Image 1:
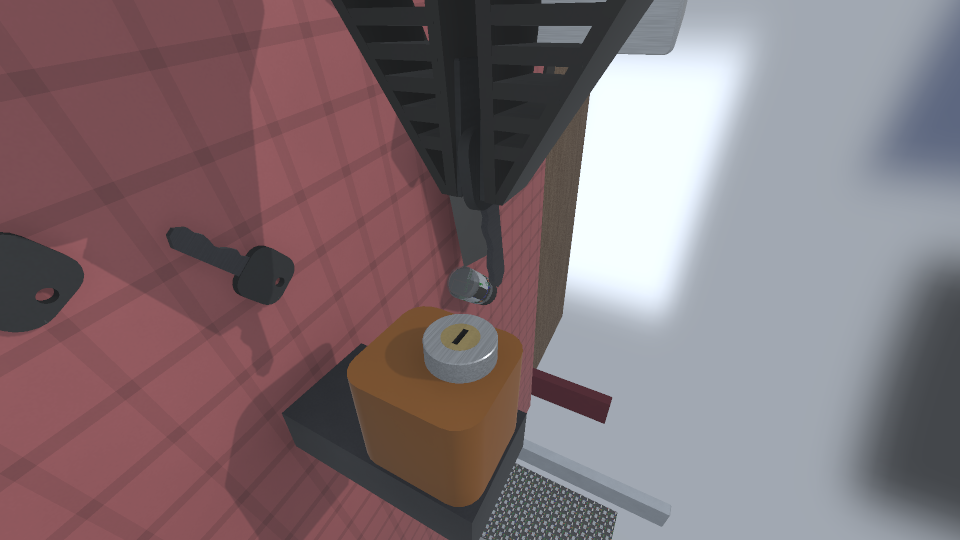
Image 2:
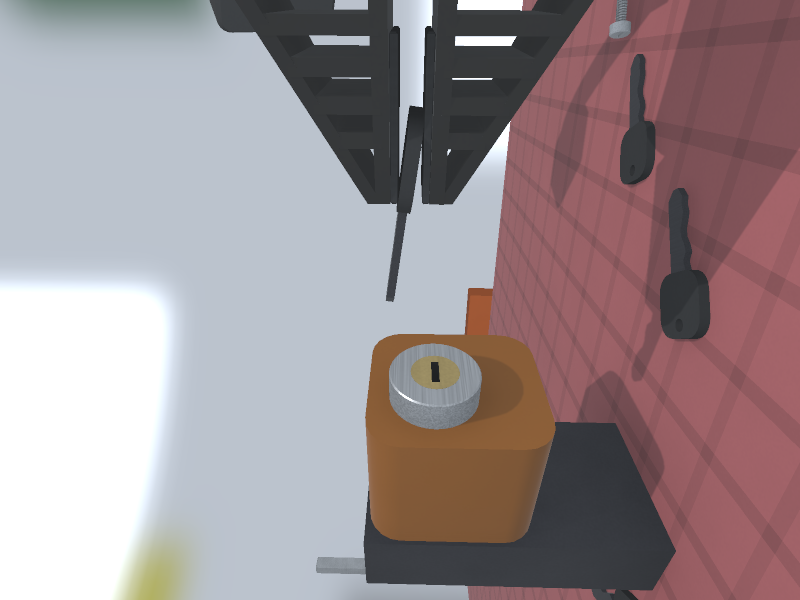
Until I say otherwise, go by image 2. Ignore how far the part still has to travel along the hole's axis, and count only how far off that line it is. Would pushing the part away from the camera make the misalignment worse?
No
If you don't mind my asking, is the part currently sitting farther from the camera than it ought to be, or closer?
closer
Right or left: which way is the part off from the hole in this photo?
It's off to the left.
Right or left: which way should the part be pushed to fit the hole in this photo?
It should be pushed to the right.
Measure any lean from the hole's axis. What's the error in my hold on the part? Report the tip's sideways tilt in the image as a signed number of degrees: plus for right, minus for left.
-7°
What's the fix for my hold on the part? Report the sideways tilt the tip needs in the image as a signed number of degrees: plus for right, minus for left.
7°
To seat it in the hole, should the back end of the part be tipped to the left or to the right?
left
